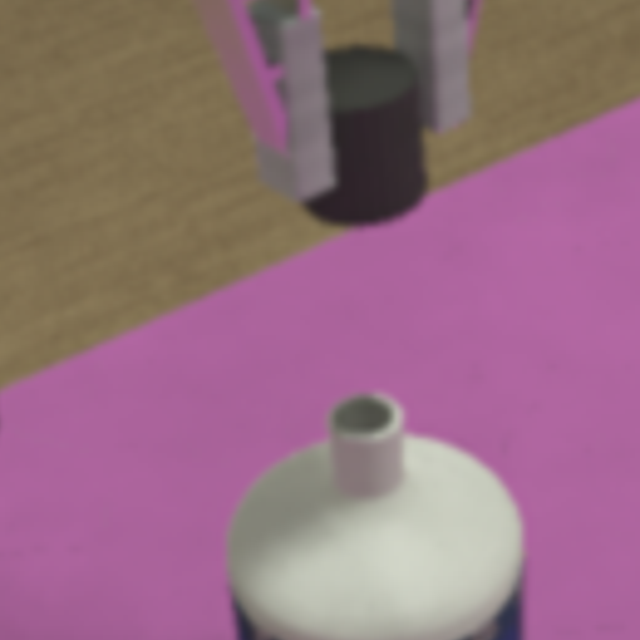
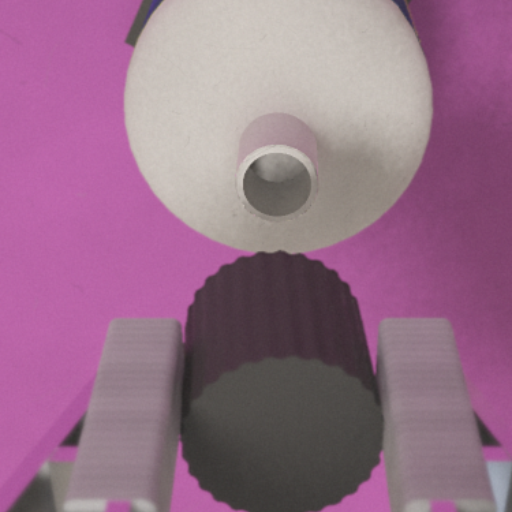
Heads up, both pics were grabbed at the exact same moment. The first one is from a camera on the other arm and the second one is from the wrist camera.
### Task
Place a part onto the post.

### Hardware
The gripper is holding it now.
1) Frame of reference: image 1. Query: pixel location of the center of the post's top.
[364, 416]

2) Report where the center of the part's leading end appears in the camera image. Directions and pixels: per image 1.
[364, 191]

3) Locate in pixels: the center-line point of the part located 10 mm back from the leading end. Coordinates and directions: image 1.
[357, 134]

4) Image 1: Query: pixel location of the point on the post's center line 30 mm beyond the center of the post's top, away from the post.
[353, 264]

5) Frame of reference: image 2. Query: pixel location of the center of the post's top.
[277, 185]

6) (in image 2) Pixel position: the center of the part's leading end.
[273, 328]

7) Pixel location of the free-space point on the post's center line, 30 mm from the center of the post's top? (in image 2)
[275, 290]

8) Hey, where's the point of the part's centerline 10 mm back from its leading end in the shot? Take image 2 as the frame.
[278, 382]

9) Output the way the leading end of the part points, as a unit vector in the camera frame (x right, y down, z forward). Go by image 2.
[-0.05, -0.58, 0.81]

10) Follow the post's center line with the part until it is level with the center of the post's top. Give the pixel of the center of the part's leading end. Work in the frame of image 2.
[276, 160]

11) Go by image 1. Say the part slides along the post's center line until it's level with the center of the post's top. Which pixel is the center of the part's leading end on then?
[379, 426]

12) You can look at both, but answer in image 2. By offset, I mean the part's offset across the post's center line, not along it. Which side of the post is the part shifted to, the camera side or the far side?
The camera side, 4 mm.

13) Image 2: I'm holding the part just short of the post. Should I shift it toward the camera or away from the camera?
I should shift it away from the camera.

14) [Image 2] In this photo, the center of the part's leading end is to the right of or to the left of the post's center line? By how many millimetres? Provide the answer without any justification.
0 mm

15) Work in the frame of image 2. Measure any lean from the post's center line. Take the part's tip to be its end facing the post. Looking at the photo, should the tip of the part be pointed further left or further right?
It should be pointed further right.

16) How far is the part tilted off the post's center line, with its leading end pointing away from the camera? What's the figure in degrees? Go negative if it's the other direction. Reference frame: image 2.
0.4

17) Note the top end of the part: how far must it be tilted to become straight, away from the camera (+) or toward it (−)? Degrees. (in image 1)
2.4°

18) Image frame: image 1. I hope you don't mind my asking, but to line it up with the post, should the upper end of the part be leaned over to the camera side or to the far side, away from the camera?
Far side

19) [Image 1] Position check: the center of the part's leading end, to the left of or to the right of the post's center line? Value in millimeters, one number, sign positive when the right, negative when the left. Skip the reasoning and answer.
2

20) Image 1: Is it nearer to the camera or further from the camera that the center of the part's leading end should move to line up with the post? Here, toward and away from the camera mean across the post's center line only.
further
